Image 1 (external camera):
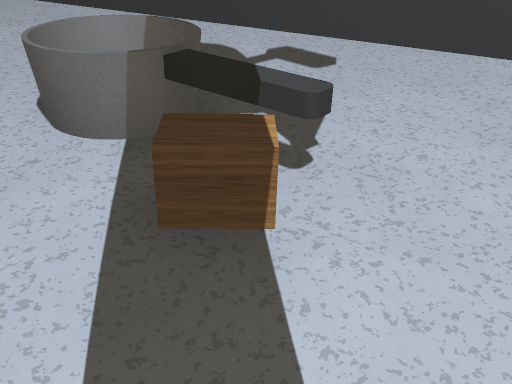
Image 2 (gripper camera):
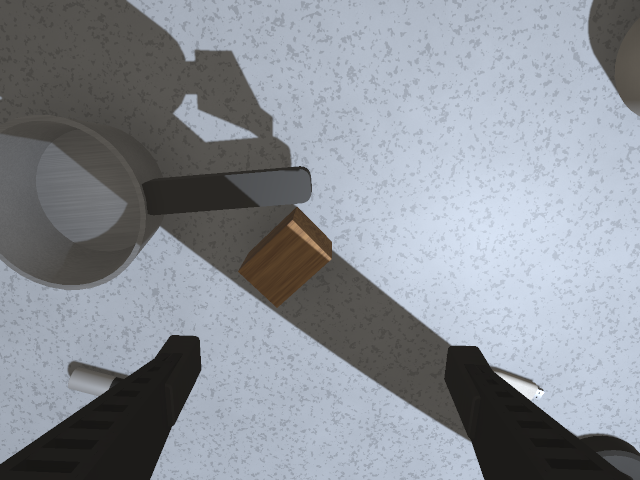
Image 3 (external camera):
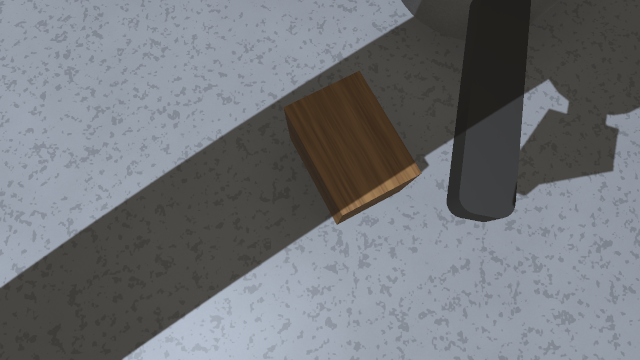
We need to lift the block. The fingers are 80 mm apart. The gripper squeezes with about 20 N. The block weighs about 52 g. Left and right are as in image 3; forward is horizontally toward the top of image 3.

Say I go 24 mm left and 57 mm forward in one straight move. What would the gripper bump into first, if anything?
Nothing
